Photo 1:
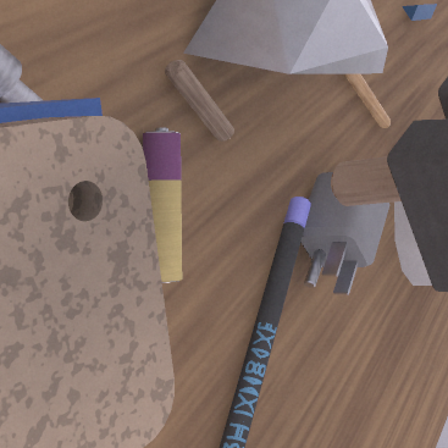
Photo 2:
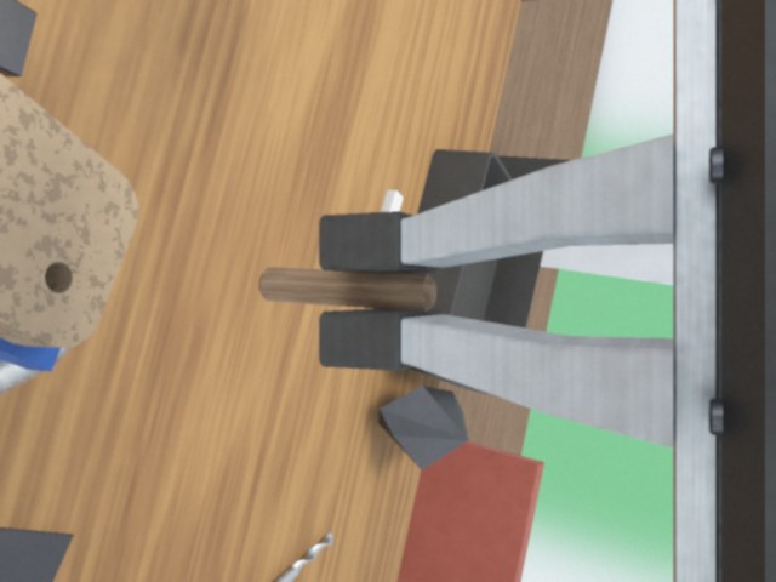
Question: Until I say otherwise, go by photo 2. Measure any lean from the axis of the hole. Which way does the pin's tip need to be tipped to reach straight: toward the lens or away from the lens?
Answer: Away from the lens, by 4°.
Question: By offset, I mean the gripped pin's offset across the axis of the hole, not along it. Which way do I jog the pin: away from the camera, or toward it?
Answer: toward
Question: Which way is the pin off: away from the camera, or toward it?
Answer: away
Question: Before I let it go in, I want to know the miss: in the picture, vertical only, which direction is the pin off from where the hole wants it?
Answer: Down
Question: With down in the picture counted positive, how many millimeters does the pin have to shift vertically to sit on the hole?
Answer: -1.8 mm
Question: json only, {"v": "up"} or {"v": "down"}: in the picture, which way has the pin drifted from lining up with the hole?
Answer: {"v": "down"}
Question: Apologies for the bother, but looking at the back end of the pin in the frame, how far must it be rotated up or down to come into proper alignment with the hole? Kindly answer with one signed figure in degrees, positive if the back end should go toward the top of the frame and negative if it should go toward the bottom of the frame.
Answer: +3°
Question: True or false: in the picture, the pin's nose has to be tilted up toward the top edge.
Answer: False
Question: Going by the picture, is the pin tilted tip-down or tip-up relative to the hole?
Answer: tip-up
